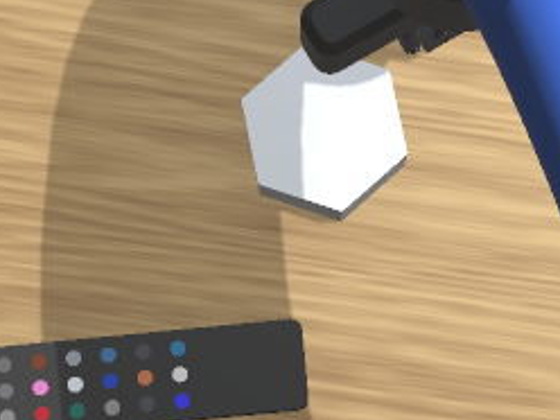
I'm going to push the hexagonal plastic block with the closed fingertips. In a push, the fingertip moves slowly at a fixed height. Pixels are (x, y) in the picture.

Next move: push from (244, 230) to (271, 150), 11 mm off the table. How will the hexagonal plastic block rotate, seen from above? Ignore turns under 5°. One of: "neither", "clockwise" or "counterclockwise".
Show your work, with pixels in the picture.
In the picture, it goes mostly up.
The center of mass is at (323, 132).
The push's line passes left of the center of mass.
Pushing up, left of the center of mass, turns it clockwise.
Answer: clockwise
